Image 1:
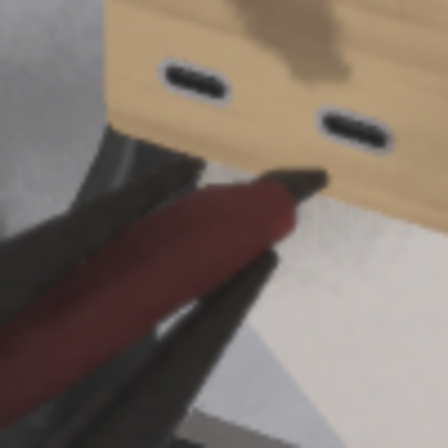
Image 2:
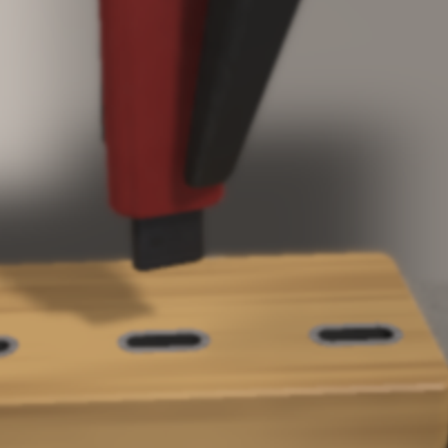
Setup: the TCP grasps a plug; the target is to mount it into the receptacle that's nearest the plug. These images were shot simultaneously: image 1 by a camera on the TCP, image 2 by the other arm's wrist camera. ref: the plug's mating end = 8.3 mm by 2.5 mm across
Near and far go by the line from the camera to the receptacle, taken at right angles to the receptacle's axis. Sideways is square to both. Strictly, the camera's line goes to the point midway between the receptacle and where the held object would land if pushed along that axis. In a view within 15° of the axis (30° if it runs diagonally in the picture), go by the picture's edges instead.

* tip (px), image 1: (298, 177)
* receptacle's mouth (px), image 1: (355, 130)
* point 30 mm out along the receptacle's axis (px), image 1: (132, 285)
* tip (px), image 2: (168, 263)
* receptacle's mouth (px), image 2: (163, 341)
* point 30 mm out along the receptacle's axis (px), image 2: (157, 87)
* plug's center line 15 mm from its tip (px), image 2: (164, 131)
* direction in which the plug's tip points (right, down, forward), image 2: [0.04, 0.92, 0.38]
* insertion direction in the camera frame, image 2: [0.03, 0.90, 0.44]
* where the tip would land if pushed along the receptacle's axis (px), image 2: (170, 342)
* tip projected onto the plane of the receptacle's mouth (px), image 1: (360, 134)

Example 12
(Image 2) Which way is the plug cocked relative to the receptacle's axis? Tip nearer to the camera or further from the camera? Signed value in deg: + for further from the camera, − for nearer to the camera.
-4

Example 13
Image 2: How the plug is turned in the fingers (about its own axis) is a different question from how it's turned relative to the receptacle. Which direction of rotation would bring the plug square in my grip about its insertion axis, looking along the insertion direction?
Counterclockwise

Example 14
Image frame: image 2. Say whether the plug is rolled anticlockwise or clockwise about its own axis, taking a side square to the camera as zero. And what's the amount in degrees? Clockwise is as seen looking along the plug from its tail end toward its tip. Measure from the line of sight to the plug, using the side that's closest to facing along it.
21° anticlockwise

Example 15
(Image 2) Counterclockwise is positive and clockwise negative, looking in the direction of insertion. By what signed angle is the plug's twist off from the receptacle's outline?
+20°

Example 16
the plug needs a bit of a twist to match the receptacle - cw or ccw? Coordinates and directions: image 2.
cw
